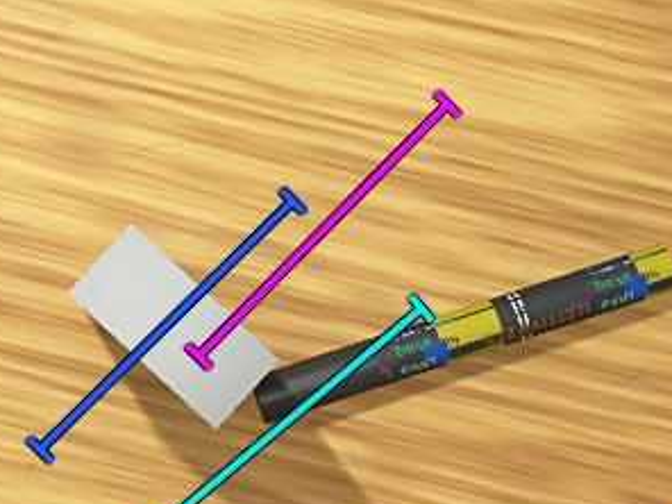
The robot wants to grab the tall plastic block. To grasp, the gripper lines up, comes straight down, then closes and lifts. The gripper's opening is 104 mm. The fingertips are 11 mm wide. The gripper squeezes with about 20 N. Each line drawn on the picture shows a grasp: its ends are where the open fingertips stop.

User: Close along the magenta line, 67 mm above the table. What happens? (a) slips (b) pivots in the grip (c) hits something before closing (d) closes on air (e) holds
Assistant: c
